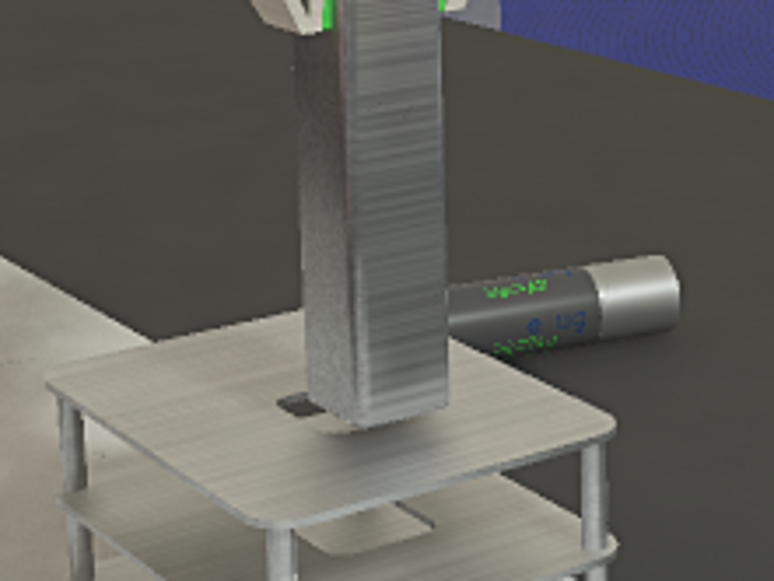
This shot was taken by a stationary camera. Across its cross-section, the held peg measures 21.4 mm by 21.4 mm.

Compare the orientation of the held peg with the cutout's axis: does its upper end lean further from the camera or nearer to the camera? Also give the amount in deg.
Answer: Further, 0.1°
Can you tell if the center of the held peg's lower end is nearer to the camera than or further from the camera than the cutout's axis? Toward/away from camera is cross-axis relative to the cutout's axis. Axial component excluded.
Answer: Nearer
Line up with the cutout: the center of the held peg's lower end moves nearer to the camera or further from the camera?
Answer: Further
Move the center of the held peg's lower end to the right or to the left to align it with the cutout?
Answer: Left
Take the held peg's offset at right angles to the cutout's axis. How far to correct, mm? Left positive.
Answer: 5 mm
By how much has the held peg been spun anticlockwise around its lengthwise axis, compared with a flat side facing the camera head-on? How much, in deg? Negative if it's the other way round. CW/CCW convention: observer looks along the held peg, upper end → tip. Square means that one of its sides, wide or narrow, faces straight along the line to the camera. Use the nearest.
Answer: 30.6
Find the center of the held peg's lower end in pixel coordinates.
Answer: (378,403)
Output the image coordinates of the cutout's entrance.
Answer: (353,404)
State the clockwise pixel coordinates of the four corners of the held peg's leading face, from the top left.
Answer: (308,400), (395,379), (450,407), (361,429)
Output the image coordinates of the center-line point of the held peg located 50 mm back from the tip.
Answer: (369,150)
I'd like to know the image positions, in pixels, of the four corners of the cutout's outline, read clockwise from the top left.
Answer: (267,400), (375,374), (439,408), (329,436)
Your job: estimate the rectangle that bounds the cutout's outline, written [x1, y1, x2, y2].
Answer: [267, 374, 439, 436]
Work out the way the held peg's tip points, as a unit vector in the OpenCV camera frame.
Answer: [0.01, 0.96, 0.26]
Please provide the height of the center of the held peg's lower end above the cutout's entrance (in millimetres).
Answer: 4 mm
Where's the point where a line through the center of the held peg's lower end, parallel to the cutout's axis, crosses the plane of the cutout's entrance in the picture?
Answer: (379,421)
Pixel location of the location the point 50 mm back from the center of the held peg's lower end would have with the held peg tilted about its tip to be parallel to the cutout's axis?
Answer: (367,150)
